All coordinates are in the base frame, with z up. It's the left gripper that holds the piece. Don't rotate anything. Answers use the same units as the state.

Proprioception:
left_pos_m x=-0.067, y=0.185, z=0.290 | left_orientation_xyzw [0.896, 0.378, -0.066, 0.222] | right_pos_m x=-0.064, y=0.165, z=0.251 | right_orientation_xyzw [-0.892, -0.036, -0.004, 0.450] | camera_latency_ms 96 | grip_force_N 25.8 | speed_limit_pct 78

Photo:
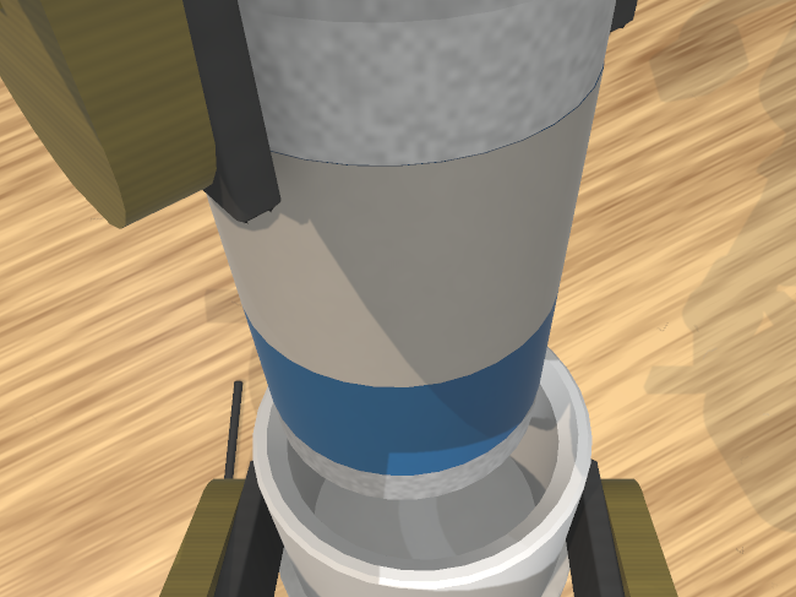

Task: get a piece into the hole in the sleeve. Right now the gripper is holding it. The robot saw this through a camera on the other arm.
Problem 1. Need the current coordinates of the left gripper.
x=-0.067, y=0.185, z=0.290
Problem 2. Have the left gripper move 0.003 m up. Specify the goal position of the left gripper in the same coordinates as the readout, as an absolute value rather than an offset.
x=-0.067, y=0.185, z=0.293
